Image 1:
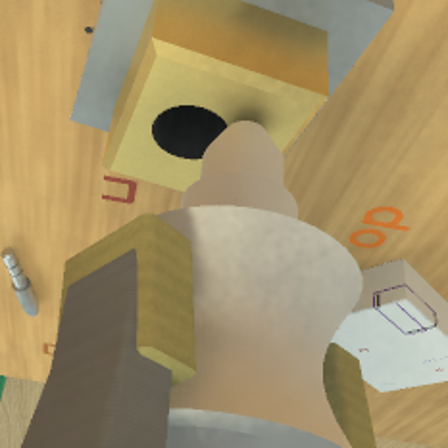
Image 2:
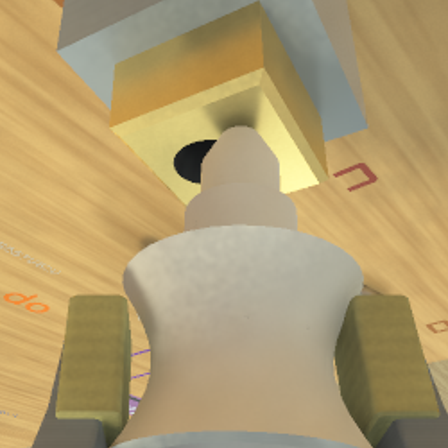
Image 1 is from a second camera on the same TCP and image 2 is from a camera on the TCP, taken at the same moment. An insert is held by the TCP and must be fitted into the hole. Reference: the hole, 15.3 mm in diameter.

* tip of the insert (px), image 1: (245, 136)
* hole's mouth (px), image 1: (190, 133)
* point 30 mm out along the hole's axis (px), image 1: (173, 263)
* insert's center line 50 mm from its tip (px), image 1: (221, 378)
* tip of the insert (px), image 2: (240, 140)
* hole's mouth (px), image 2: (209, 163)
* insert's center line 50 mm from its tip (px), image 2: (240, 381)
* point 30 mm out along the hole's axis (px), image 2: (210, 289)
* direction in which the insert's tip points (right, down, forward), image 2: [0.05, -0.87, 0.49]
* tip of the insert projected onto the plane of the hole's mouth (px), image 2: (239, 134)
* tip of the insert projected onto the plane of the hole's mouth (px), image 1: (246, 131)

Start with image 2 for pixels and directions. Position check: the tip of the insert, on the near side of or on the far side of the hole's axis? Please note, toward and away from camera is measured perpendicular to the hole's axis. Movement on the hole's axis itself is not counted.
near side

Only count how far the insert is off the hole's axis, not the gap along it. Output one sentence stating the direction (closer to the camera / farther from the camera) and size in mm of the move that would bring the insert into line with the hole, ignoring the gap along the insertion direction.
Move it 8.7 mm farther from the camera.

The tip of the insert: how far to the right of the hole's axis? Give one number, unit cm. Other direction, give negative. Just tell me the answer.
0.65

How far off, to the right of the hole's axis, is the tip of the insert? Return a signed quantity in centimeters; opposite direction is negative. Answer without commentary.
0.65

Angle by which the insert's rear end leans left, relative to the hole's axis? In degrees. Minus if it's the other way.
2

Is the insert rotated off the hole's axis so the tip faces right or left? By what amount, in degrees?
right, 2 deg
